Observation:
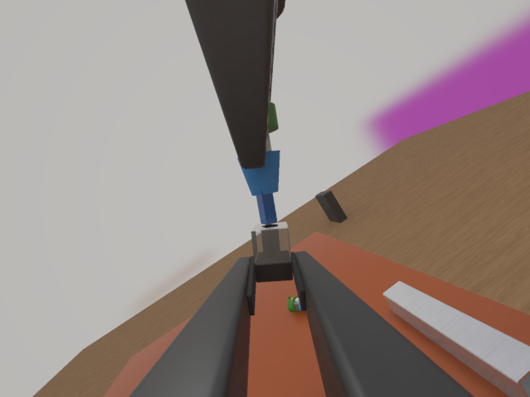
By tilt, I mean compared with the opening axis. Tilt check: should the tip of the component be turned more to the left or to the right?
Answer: left
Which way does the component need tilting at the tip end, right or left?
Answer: Left
